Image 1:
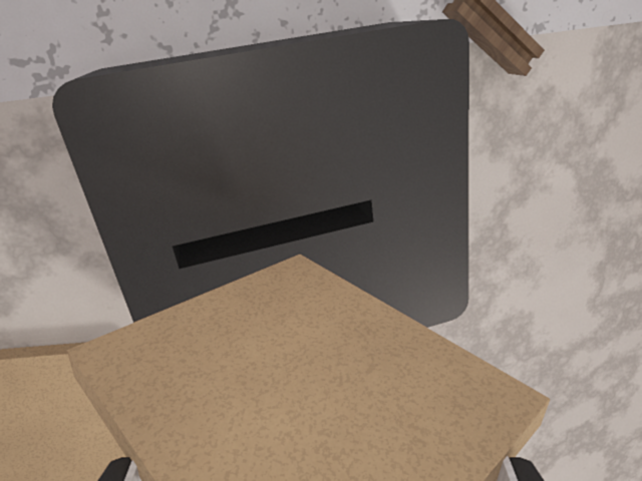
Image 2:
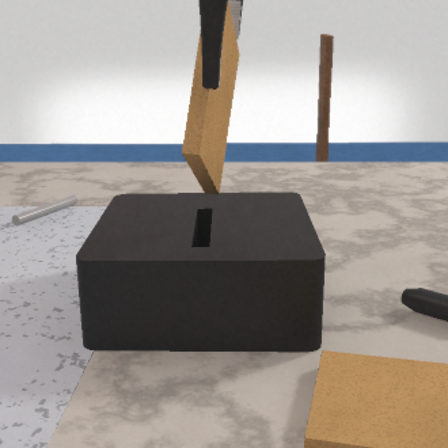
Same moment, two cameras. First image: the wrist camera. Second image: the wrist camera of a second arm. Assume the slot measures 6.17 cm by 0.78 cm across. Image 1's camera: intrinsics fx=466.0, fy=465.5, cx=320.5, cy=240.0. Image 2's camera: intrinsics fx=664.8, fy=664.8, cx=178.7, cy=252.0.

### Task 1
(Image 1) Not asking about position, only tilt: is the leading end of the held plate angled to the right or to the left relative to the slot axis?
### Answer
Left
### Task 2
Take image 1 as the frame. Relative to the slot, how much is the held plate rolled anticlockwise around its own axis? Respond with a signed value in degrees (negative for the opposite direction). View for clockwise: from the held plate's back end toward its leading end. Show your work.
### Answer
Across its leading end, its midline runs from (70, 363) to (299, 264)
Matched to the slot, that would run from (76, 378) to (298, 251)
So it's rolled about 8° clockwise
Answer: -8
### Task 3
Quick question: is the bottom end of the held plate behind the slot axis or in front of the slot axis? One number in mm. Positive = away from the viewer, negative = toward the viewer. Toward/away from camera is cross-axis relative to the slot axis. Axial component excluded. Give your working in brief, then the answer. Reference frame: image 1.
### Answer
Image 1: leading end at (204, 305), slot at (277, 233)
Image 2: leading end at (202, 176), slot at (203, 226)
Let g be the gap along the axis, d the offset away from image 1's camera, and s the offset to the right in image 1
s ≈ -23.9 mm
In image 1 it looks 8.2 mm out along the axis: 0.42 g + 0.89 d + 0.18 s = 8.2
In image 2 it looks 21.0 mm out along the axis: 0.96 g + 0.29 s = 21.0
Solving: g = 29.1 mm, d = 0.3 mm
Answer: 0.3
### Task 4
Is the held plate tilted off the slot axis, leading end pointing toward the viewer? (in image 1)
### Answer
Yes
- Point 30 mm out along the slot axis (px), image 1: (299, 279)
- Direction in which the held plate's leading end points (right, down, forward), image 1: [-0.69, -0.36, 0.63]
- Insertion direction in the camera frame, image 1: [-0.26, -0.39, 0.88]
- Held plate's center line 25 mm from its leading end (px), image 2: (210, 120)
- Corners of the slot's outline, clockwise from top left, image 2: (197, 208), (212, 208), (209, 246), (191, 246)
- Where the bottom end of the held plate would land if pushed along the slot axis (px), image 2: (203, 241)
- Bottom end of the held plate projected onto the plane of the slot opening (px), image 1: (200, 254)
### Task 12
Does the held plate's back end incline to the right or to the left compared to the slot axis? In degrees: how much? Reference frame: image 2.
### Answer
Right, 9°
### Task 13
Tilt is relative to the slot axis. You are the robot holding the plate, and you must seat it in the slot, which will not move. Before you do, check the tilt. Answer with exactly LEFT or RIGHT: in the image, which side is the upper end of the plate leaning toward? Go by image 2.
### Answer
RIGHT
